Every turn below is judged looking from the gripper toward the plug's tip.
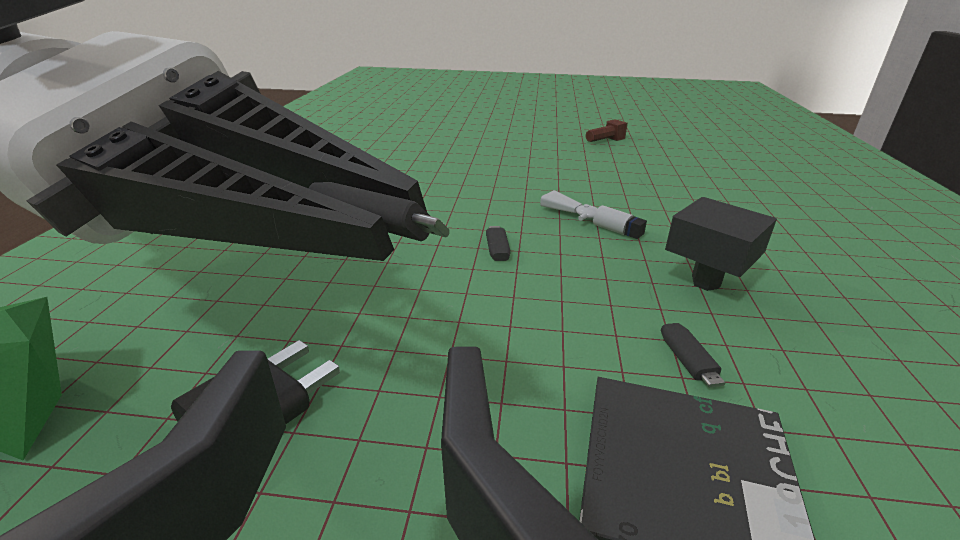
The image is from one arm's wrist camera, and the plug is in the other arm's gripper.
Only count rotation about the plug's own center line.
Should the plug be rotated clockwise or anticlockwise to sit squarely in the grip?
anticlockwise
